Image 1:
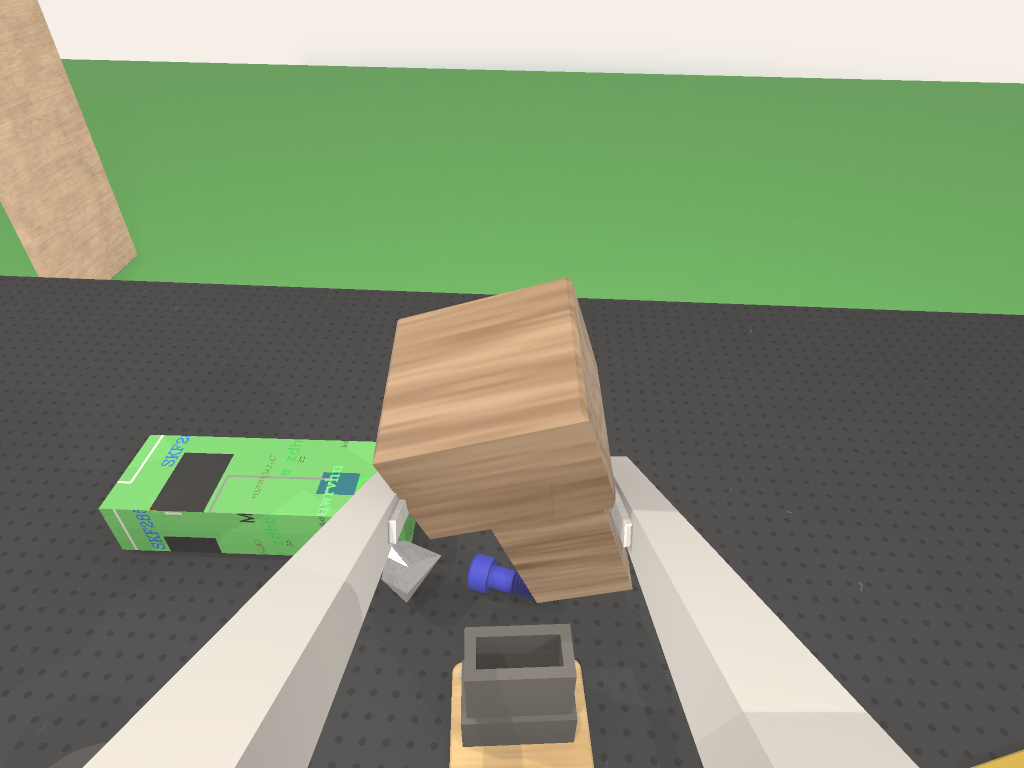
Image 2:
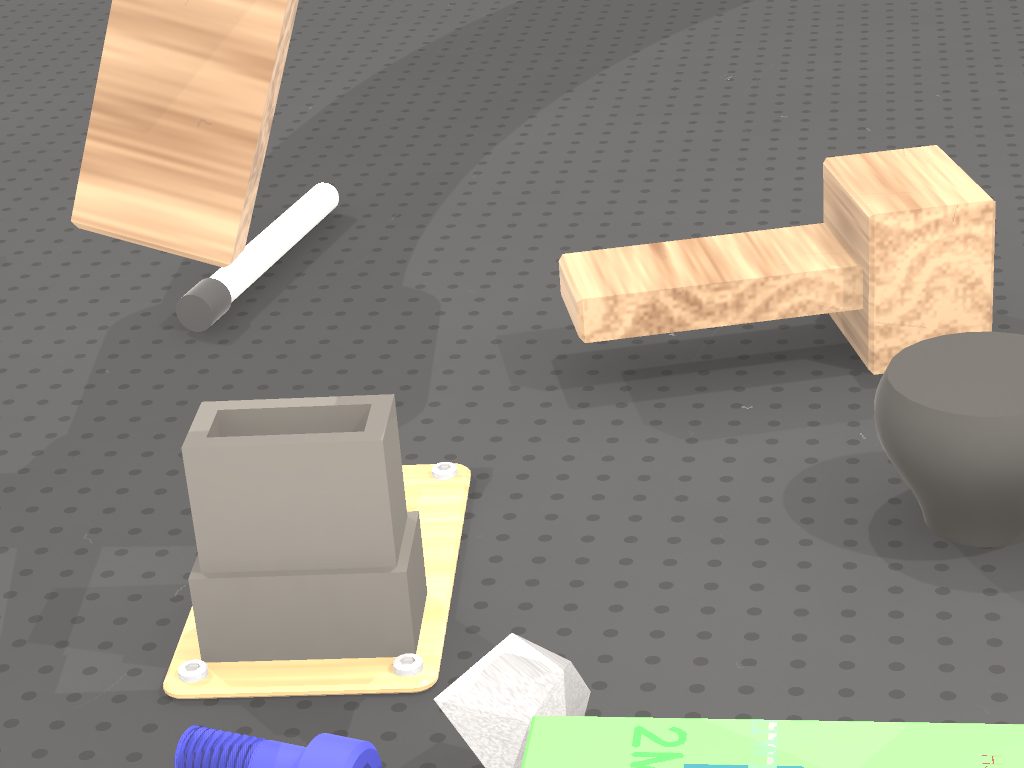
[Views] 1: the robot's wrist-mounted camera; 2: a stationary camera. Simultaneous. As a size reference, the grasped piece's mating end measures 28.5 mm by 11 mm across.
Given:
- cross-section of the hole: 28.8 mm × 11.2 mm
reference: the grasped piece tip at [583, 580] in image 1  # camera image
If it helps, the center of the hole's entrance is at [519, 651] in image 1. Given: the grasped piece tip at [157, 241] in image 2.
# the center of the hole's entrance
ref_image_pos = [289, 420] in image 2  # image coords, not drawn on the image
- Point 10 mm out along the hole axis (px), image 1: [519, 635]
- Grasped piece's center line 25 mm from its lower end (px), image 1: [563, 539]
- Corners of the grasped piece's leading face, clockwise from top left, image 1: [540, 573], [624, 560], [628, 587], [541, 600]
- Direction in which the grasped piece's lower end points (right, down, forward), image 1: [0.29, 0.66, 0.69]
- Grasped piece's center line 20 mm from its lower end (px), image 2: [179, 132]
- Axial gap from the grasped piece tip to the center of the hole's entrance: 36.5 mm
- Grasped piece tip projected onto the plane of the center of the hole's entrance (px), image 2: [186, 428]
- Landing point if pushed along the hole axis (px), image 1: [574, 644]
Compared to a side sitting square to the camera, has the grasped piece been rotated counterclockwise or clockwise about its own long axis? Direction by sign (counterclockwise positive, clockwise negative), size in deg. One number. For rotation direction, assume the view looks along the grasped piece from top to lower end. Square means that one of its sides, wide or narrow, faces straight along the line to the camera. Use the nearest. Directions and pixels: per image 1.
-18.9
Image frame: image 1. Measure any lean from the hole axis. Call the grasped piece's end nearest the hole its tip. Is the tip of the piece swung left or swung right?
It's swung right.
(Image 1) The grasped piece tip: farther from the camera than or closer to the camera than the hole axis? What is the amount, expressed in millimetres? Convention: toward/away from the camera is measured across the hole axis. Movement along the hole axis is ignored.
4.8 mm farther
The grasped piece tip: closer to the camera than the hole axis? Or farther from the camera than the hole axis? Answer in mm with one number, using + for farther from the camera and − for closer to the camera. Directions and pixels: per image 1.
4.8
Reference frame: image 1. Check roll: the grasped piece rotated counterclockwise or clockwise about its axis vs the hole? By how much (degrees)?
3.1 degrees clockwise
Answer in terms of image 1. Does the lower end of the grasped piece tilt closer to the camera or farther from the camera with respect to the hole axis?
Farther
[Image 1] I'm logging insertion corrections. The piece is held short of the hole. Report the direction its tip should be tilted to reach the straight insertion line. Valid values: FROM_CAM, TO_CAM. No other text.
TO_CAM
